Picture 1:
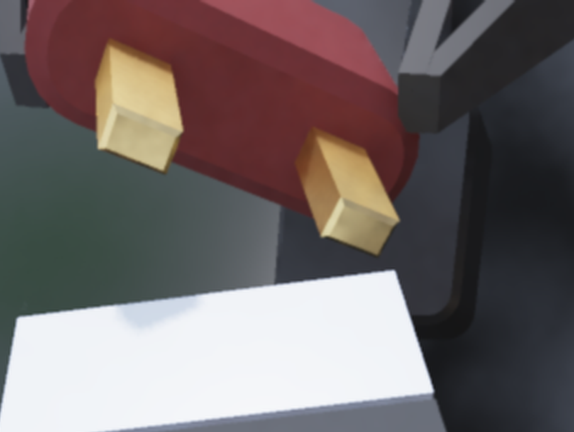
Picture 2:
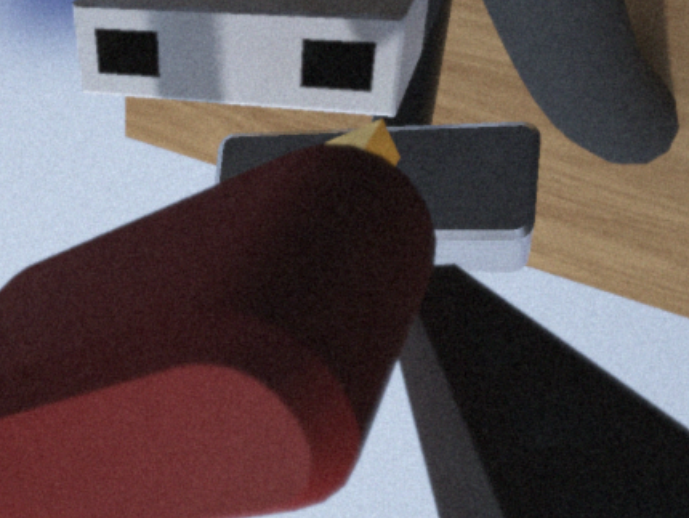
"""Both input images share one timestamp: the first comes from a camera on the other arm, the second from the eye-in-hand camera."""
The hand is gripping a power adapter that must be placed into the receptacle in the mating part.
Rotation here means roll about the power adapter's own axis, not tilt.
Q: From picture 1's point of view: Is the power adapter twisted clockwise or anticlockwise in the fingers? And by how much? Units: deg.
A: 28° clockwise
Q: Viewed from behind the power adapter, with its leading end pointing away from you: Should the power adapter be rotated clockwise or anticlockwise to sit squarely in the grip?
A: clockwise
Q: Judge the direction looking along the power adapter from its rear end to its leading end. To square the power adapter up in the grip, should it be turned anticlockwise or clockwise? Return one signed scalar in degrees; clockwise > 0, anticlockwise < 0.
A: 28
